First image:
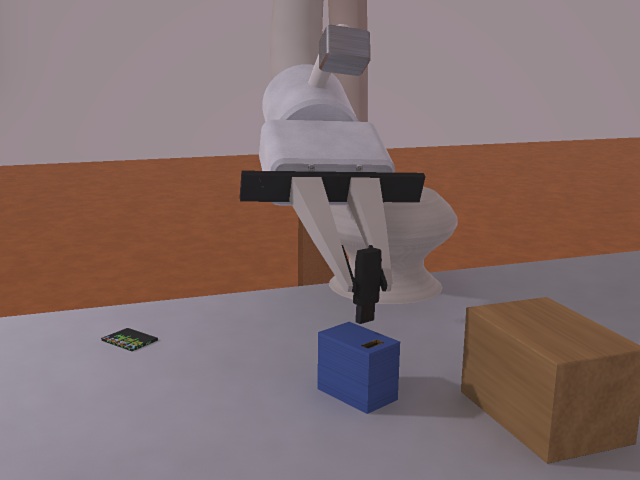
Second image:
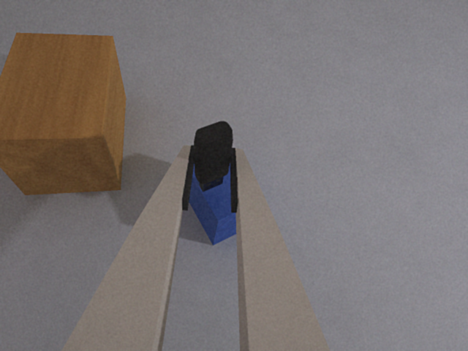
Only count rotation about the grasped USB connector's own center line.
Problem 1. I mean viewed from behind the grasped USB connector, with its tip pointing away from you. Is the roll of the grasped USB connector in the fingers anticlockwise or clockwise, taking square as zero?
Anticlockwise
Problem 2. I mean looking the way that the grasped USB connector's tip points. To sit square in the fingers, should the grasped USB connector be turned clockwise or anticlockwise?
Clockwise
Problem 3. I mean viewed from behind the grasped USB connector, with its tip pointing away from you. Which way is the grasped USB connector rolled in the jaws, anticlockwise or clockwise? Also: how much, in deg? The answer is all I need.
30° anticlockwise
